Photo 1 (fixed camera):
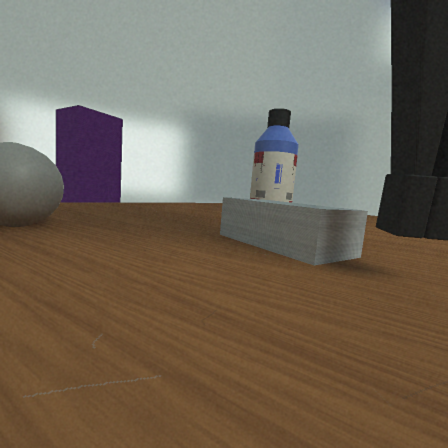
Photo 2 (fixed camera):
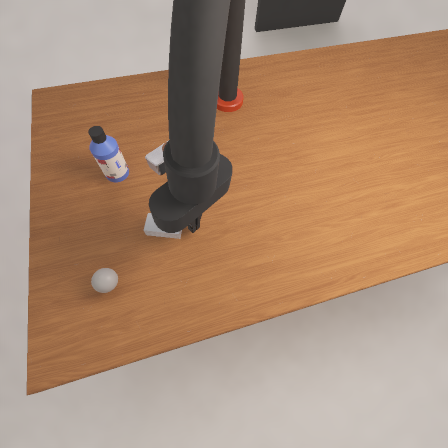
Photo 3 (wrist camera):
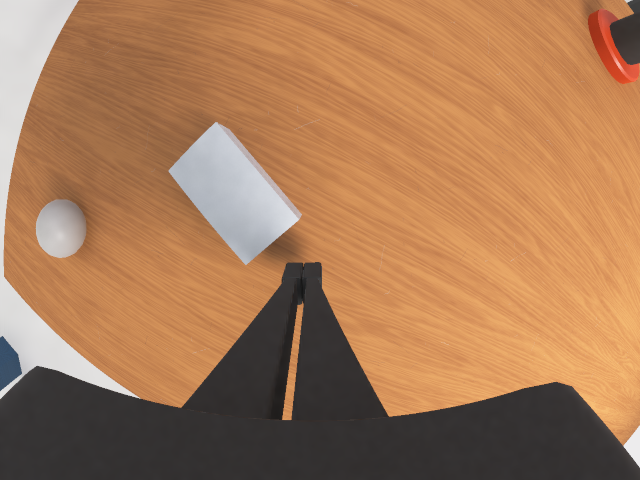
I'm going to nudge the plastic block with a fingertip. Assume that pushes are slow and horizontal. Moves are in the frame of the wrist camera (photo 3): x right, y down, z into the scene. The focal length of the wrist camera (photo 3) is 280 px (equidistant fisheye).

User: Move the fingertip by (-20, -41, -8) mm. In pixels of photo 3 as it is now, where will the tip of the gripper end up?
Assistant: (268, 205)

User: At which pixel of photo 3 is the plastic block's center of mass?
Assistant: (235, 192)

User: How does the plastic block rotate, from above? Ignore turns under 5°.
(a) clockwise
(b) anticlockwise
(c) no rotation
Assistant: b
